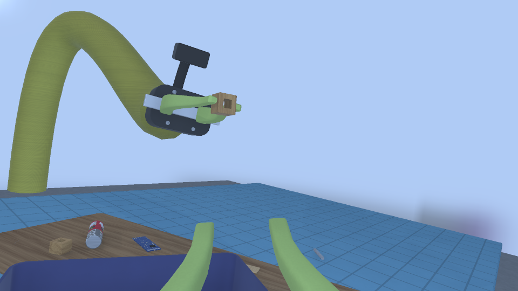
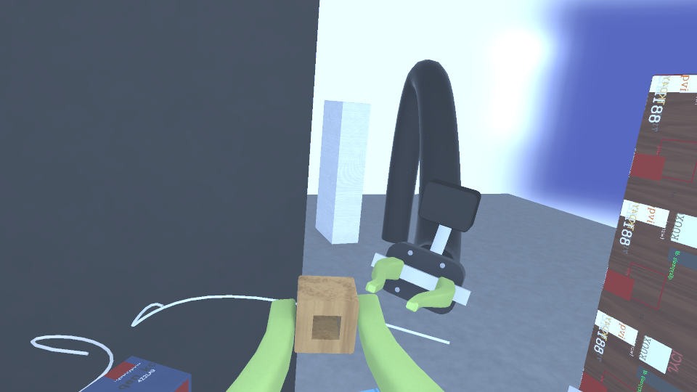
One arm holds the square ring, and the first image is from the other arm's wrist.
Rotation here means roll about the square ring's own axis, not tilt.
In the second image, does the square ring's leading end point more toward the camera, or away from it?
Away

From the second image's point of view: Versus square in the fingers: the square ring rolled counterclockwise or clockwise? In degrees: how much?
Clockwise, 7 deg
